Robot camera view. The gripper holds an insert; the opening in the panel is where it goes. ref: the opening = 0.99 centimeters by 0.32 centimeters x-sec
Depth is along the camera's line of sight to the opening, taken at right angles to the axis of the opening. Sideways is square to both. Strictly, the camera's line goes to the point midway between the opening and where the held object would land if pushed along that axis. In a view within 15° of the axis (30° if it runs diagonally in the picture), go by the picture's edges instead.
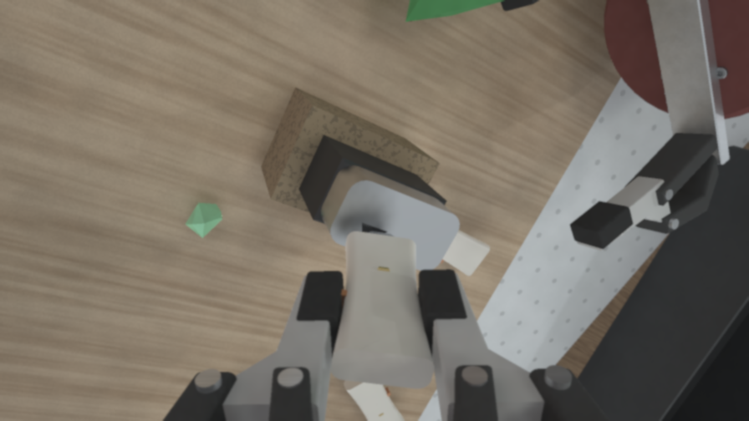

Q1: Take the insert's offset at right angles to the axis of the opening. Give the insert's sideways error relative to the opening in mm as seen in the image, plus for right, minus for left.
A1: +1.3 mm
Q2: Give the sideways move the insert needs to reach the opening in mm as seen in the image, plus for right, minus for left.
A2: -1.3 mm
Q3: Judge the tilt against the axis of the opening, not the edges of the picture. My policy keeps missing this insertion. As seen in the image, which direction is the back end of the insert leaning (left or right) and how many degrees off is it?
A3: Left, 16 degrees
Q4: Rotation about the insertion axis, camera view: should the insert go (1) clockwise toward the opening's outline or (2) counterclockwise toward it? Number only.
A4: 1
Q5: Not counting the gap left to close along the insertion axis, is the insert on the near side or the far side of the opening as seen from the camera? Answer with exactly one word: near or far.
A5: far
